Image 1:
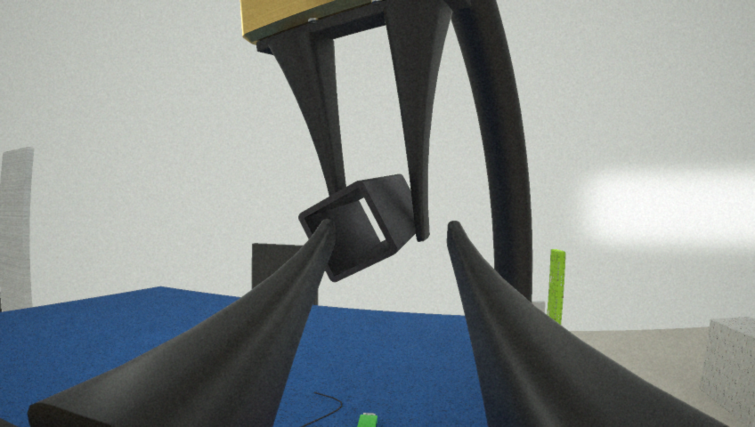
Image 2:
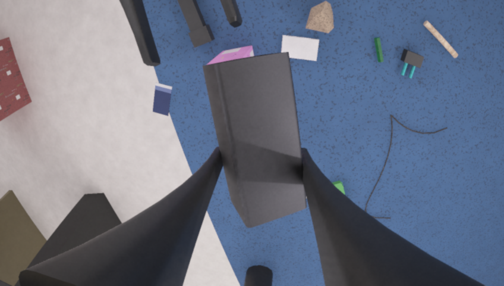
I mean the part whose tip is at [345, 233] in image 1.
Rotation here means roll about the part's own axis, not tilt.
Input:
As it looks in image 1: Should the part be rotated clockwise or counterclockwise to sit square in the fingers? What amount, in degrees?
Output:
Clockwise, 22°

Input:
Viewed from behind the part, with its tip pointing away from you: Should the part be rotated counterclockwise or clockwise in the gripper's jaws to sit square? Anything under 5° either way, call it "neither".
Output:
Counterclockwise

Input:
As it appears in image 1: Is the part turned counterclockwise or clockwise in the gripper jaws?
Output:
Counterclockwise
